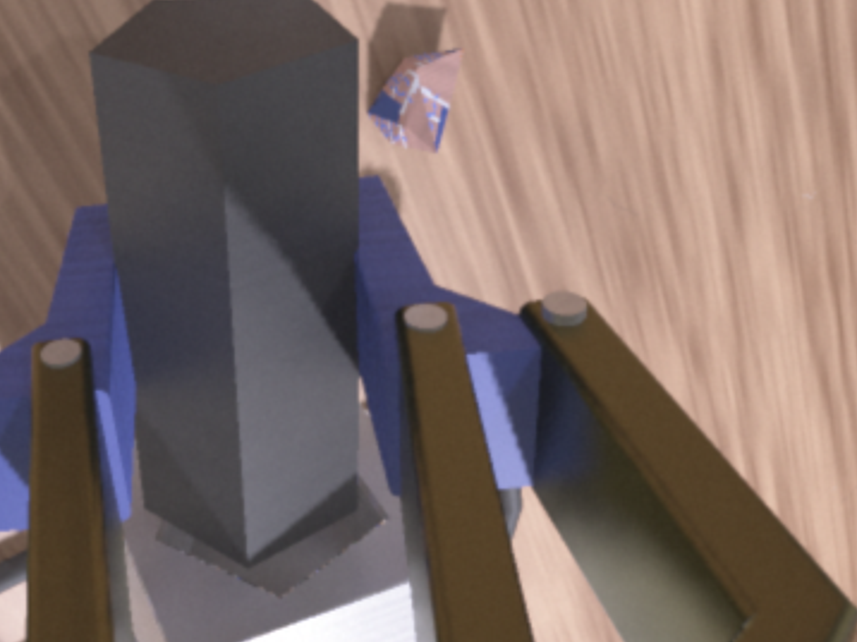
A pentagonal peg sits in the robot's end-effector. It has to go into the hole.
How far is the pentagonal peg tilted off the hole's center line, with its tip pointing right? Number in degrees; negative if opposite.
-2
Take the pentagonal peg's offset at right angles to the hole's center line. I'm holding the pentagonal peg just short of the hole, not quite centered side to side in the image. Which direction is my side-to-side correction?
Rightward.
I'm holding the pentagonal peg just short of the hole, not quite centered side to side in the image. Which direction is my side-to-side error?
Leftward.
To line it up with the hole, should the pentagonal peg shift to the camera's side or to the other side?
the other side
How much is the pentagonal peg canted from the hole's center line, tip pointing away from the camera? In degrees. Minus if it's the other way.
-2
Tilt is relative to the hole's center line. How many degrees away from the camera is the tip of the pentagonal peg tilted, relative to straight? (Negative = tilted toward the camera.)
-2°
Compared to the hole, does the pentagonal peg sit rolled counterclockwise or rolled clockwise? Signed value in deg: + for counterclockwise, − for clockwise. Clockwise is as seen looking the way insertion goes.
-6
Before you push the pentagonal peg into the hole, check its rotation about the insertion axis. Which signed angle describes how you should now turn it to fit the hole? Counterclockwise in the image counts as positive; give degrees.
+6°
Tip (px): (250, 484)
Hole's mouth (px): (268, 500)
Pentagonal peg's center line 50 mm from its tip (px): (233, 198)
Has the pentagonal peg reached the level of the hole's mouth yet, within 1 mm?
No
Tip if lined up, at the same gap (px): (265, 477)
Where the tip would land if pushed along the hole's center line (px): (253, 507)
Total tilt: 3°
